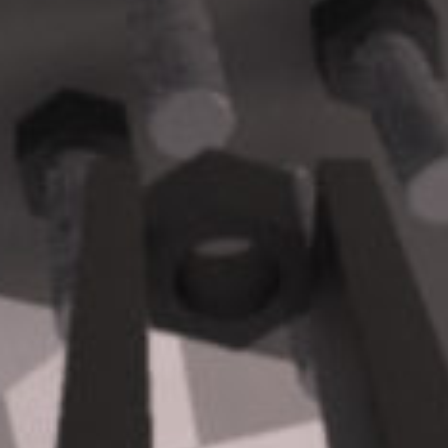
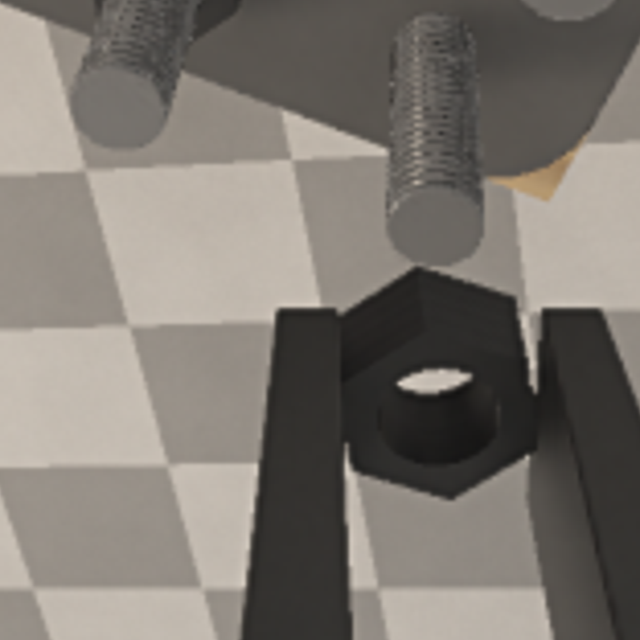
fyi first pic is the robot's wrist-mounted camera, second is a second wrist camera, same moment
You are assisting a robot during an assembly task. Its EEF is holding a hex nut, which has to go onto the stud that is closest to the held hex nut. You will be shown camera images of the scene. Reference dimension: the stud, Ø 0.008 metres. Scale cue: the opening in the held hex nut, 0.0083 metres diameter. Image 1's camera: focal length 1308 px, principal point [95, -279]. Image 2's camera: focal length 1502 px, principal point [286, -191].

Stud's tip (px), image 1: [191, 126]
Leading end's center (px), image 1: [219, 216]
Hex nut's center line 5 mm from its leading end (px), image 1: [224, 263]
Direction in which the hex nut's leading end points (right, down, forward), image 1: [0.00, -0.38, 0.93]
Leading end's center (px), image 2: [429, 346]
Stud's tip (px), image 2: [435, 229]
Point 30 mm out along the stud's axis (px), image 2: [436, 551]
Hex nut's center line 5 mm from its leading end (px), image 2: [436, 398]
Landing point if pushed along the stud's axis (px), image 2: [429, 236]
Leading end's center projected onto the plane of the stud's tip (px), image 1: [196, 119]
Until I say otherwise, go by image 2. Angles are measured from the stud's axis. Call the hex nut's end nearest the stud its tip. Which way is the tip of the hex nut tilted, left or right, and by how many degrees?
Left, 5 degrees
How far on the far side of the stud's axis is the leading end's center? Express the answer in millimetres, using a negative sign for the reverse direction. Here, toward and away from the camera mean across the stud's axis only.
+0.7
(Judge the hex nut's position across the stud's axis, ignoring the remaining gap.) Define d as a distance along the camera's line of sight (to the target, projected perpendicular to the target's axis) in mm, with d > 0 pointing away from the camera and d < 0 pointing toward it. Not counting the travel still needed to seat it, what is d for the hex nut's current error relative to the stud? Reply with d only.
0.7
